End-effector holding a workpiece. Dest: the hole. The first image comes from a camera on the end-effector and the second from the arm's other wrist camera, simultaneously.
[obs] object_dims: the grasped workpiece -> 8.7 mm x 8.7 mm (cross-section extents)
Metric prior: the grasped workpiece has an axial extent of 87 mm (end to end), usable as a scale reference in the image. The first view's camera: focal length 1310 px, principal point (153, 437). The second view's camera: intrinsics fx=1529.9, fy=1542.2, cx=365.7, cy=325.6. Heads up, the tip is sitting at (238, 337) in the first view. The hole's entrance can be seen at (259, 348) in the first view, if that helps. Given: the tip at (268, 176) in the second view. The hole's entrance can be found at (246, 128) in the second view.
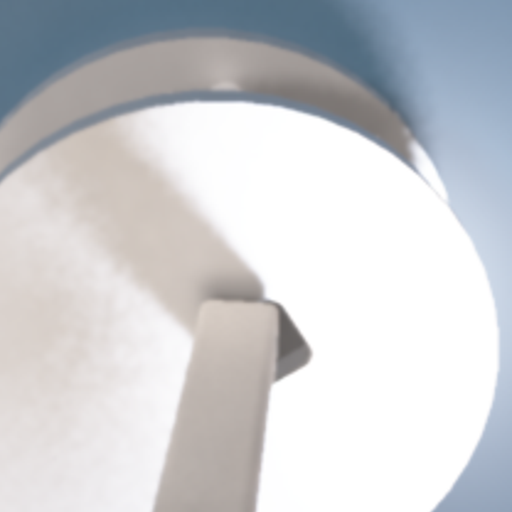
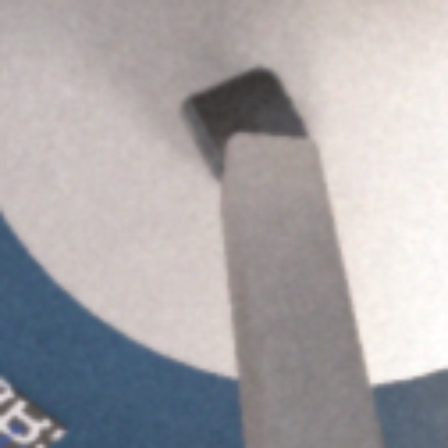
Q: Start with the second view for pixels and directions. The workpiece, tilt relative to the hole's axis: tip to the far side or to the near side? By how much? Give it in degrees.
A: Near side, 1 degree
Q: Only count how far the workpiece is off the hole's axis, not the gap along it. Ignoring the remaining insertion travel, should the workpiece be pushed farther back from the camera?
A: No.
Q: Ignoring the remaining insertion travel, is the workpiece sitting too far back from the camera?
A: Yes.
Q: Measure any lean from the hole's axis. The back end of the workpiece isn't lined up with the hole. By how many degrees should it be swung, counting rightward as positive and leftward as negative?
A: -8°
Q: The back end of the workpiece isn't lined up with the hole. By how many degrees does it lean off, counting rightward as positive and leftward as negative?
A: +8°
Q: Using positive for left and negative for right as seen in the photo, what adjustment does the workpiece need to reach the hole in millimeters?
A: +2.7 mm
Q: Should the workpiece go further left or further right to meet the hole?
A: left
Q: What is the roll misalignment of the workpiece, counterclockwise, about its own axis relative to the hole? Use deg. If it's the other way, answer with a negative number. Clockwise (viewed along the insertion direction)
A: -33
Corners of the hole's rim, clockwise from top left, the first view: (202, 337), (274, 296), (316, 358), (245, 397)
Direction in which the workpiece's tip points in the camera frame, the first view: [0.14, -0.52, 0.84]
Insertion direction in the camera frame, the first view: [0.00, -0.54, 0.84]
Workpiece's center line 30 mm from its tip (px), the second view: (298, 363)
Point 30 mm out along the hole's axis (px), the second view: (221, 292)
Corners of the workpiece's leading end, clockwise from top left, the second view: (228, 131), (320, 139), (307, 219), (218, 213)
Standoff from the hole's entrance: 3.2 mm
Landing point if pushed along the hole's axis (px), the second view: (270, 161)
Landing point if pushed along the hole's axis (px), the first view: (237, 324)
